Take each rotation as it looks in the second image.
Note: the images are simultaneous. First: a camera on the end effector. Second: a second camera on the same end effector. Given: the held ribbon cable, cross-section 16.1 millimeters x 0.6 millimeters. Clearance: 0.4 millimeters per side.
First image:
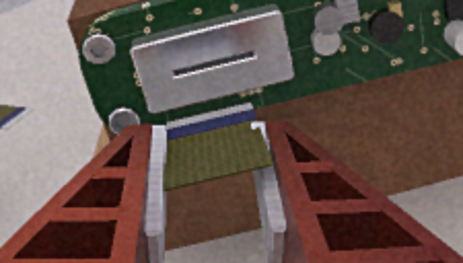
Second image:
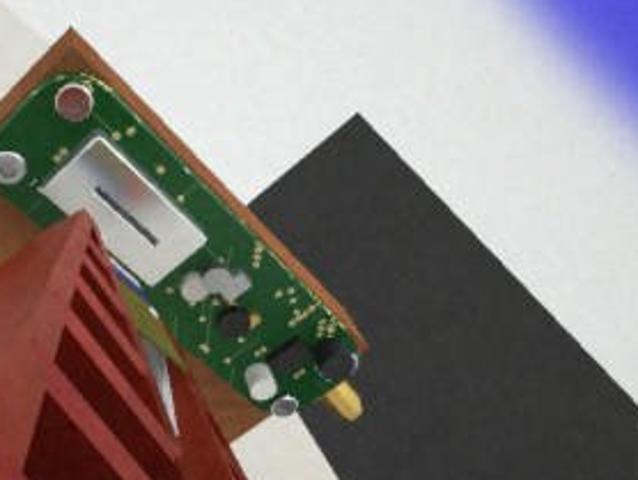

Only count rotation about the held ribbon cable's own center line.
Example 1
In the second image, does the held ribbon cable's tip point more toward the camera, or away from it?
away

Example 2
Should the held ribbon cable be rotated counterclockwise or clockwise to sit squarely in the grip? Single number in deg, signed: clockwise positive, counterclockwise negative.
12
